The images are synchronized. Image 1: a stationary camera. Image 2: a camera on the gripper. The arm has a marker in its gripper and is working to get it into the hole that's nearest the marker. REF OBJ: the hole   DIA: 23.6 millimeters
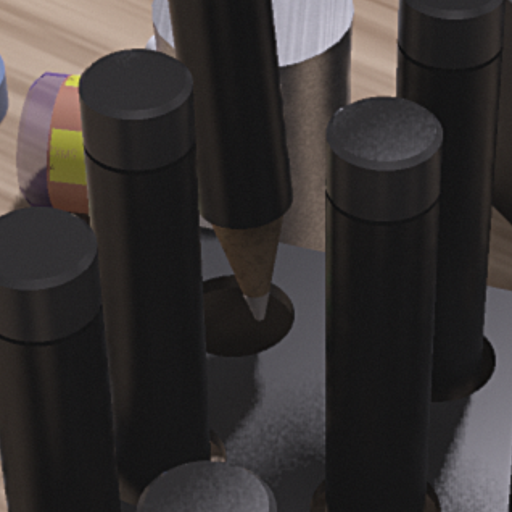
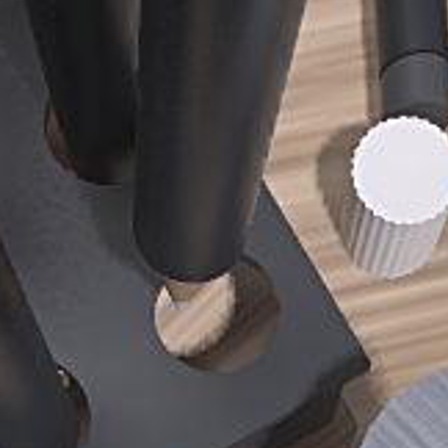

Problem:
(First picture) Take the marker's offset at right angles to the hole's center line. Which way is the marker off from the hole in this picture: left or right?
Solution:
right
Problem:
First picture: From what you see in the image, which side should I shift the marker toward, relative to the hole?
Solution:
The left
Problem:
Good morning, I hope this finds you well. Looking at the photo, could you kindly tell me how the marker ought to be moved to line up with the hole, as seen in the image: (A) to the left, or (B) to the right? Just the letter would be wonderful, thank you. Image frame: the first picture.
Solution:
A
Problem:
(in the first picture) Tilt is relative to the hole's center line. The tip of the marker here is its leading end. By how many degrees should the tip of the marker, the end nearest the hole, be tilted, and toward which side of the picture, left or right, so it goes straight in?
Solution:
4° to the left
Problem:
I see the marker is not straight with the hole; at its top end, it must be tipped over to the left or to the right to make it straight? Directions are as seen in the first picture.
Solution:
It must be tipped to the right.
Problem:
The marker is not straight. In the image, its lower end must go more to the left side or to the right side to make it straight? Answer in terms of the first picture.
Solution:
left
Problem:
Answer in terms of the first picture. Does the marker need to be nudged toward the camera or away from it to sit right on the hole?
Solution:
Away from it
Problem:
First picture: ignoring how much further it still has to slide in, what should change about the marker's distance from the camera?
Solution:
make it farther
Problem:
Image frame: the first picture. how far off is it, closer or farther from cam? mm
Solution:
closer, 4.9 mm
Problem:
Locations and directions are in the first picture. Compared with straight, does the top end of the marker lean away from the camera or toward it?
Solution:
away
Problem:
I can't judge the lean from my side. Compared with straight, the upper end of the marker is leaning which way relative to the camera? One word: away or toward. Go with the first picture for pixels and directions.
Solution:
away
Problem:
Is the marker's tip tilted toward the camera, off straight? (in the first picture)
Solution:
Yes.
